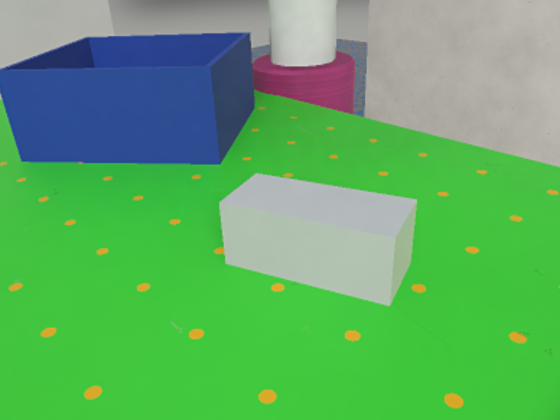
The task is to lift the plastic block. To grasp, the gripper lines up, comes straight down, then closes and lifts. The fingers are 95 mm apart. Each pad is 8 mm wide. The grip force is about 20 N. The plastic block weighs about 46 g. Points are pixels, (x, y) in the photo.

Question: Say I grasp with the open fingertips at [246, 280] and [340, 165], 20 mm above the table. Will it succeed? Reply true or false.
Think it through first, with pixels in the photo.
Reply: Way in: clear.
The fingers overlap it by 7 mm from their tips.
Width at the pads: 28 mm
Once gripped, the pads press on it head-on.
Weight: about 46 g
Center of mass: [316, 233], 7 mm horizontally from the middle of where it's gripped
The pads can hold that.
Answer: true
